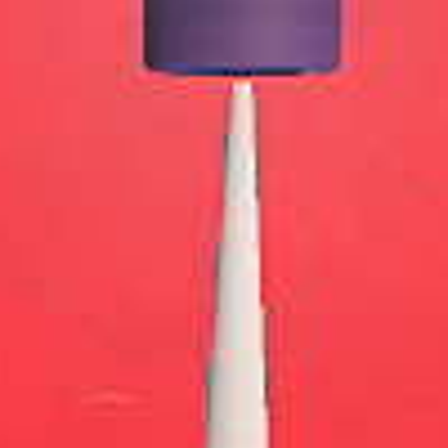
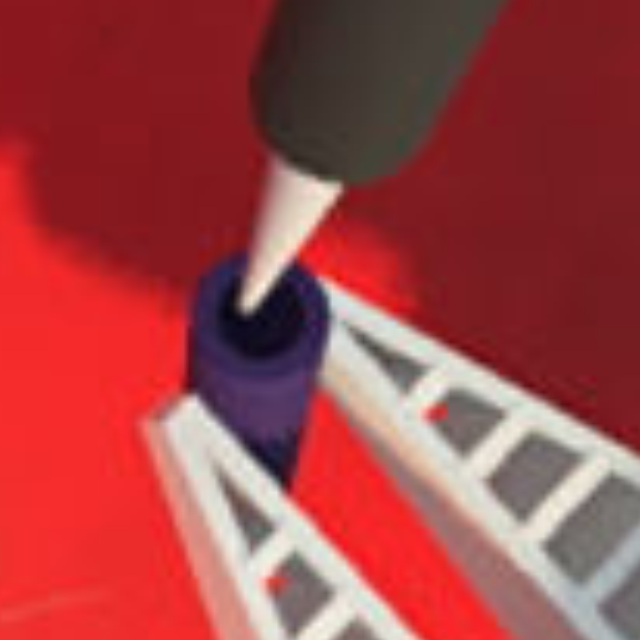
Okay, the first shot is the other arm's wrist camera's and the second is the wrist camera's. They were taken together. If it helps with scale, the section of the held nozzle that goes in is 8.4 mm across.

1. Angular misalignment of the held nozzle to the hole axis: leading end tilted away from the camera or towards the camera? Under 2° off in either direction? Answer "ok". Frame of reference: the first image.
Away
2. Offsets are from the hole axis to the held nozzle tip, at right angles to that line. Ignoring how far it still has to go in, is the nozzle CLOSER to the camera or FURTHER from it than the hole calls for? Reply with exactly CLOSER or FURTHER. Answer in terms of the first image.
FURTHER
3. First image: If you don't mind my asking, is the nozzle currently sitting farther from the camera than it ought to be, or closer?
farther
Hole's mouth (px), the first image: (241, 72)
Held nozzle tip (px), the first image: (240, 83)
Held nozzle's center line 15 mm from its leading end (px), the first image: (236, 285)
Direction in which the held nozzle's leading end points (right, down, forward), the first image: [0.01, -1.00, -0.10]
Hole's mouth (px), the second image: (261, 316)
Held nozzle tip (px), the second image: (247, 302)
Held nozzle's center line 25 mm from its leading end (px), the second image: (283, 222)
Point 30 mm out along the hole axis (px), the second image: (281, 198)
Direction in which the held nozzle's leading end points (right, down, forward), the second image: [-0.11, 0.15, 0.98]
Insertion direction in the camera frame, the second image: [-0.03, 0.21, 0.98]
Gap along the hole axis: 0.7 mm
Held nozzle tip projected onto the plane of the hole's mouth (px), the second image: (246, 305)
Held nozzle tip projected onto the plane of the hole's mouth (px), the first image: (240, 73)
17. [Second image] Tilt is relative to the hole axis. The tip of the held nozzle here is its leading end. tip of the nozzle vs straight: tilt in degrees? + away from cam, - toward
+3°
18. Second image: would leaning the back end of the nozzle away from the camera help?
yes
